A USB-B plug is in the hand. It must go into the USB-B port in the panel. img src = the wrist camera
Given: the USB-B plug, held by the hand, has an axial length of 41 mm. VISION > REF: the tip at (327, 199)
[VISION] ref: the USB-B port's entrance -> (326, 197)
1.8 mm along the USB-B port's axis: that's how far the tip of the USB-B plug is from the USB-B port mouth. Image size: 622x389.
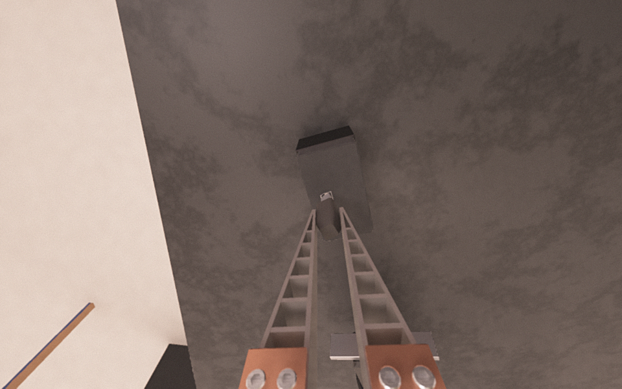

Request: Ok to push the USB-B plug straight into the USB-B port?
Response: No. Twist the USB-B plug 14 degrees clockwise, as seen from its back end. Then push it straight in.
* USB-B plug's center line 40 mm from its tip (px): (329, 231)
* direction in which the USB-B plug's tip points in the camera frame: [0.04, -0.46, 0.89]
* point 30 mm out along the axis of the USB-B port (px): (328, 220)
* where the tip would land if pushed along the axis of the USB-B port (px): (326, 197)
